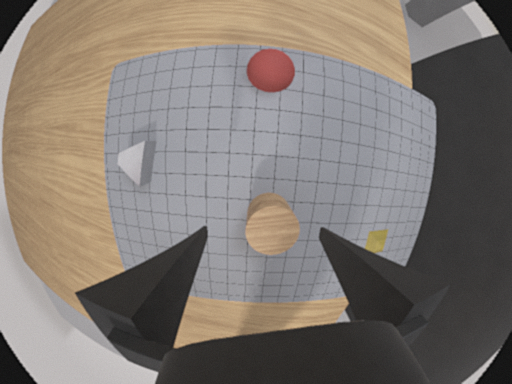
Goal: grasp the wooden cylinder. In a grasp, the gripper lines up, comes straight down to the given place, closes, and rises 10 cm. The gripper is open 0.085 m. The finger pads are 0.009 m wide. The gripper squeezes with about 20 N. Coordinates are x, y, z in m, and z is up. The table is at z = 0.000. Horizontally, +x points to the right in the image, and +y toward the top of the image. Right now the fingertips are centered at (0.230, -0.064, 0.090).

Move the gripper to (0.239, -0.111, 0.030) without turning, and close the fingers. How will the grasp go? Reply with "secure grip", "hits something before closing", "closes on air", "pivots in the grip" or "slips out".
slips out
